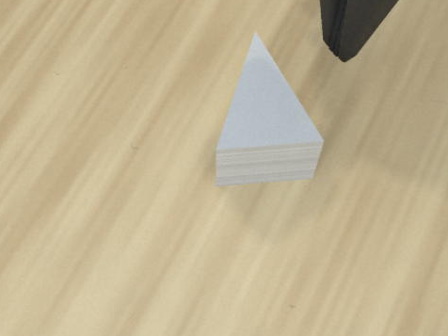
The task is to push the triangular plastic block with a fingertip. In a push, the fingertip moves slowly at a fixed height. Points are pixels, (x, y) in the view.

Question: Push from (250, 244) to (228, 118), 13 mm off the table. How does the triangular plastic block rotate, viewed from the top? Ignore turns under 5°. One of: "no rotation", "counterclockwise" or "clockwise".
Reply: clockwise
